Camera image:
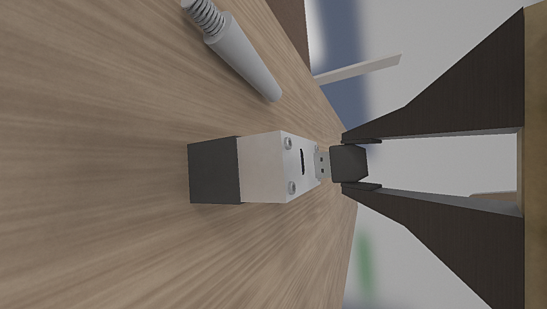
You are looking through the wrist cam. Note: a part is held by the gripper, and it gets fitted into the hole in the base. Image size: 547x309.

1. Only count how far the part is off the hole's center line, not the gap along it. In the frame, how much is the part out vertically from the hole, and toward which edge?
3 mm, toward the bottom edge

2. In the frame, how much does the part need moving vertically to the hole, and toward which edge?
3 mm, toward the top edge

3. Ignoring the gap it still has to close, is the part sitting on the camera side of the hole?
No
